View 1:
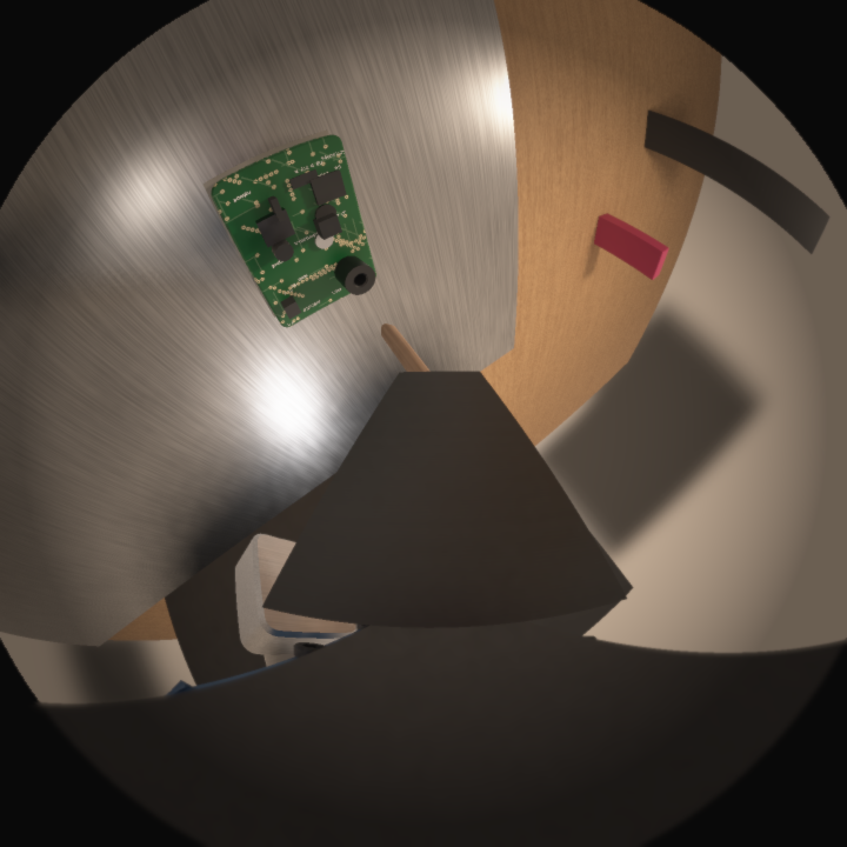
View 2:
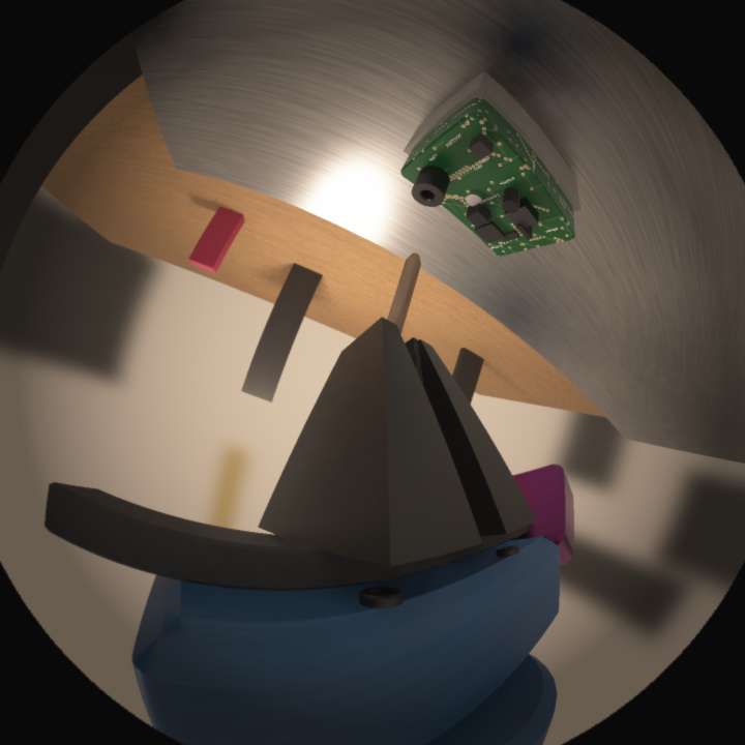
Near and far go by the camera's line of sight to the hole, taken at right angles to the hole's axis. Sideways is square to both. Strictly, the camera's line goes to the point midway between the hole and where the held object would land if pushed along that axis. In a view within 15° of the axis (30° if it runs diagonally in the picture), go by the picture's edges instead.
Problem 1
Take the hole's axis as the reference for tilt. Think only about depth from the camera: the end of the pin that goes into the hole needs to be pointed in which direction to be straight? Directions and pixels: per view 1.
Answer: Toward the camera
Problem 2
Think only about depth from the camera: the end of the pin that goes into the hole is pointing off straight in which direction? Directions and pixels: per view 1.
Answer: Away from the camera
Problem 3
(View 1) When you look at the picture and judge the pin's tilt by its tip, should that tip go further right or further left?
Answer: The tip should go further left.
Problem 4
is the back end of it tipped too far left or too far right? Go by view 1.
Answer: left
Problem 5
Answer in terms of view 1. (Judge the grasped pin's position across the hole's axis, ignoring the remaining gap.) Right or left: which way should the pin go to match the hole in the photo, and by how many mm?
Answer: Right, 5.6 mm
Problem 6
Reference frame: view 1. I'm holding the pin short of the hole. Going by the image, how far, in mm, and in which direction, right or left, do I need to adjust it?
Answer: 5.6 mm, right
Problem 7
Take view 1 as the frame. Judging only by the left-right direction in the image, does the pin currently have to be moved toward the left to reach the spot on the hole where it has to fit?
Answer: No
